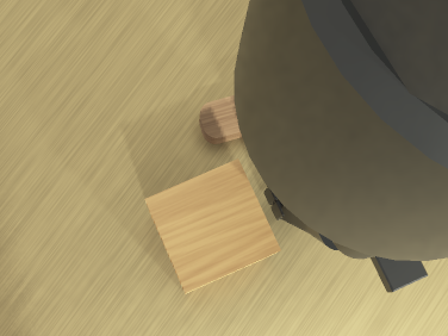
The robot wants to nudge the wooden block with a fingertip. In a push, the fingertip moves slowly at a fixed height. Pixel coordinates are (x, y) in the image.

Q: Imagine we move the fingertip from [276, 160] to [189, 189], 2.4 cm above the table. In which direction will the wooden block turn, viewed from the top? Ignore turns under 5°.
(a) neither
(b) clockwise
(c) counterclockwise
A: c
